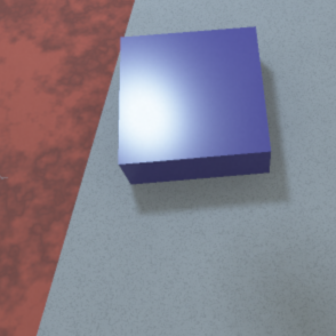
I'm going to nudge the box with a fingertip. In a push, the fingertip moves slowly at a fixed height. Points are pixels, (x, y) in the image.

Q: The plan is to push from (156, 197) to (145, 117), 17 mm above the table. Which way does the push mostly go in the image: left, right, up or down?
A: up

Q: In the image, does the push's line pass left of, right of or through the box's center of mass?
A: Left of it

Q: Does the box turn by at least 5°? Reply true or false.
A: true
